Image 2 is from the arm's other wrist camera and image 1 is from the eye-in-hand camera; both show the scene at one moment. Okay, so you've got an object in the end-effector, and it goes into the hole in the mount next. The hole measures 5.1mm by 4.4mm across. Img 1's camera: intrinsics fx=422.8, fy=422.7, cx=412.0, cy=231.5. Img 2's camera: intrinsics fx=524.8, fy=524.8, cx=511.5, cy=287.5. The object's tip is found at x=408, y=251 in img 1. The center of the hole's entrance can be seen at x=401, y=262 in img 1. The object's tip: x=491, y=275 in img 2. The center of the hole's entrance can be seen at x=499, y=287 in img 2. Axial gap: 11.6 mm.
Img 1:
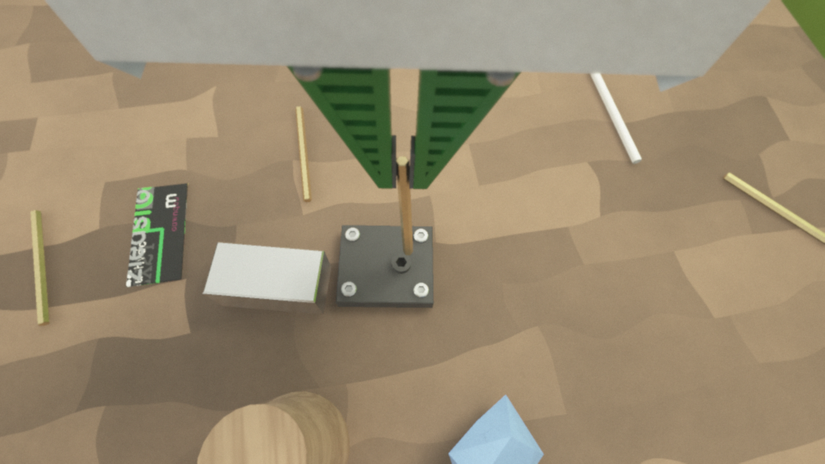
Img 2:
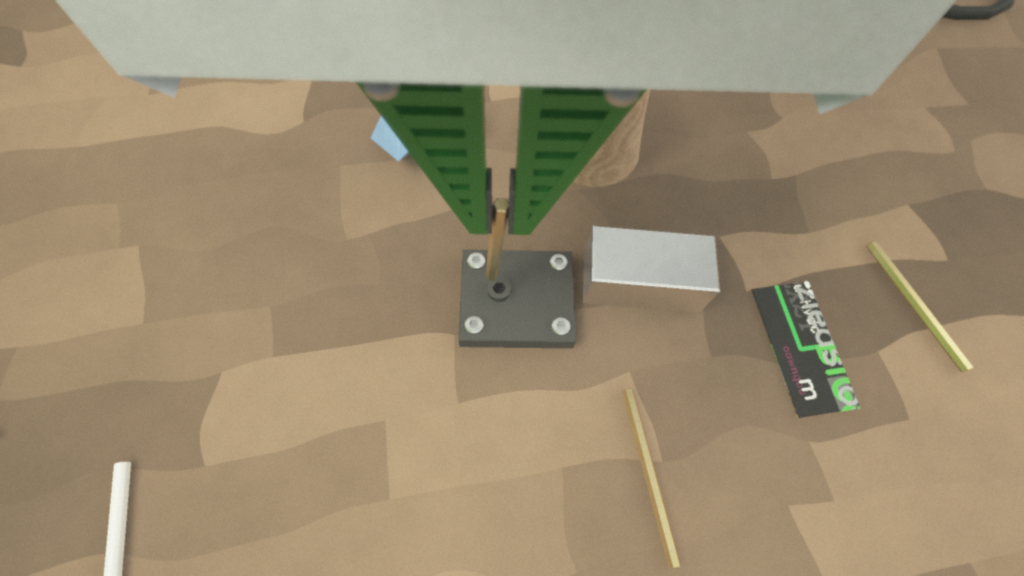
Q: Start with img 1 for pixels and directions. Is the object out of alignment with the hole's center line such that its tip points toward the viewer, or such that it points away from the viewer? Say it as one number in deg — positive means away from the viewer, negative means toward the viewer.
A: -7.3
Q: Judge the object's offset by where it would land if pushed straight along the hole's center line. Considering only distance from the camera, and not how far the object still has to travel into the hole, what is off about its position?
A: It is too far from the camera
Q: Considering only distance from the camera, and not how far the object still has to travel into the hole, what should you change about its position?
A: Move it closer to the camera
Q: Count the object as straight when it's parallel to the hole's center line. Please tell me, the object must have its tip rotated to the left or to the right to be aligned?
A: To the left.
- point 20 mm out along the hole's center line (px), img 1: x=401, y=245
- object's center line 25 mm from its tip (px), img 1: x=406, y=219
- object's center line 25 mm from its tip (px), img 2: x=494, y=250
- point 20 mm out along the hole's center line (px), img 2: x=499, y=263
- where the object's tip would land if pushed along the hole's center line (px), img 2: x=491, y=289
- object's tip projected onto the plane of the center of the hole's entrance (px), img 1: x=407, y=261
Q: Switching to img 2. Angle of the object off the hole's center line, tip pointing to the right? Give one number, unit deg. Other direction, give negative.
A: -2.8
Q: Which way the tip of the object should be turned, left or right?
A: It should be turned to the right.
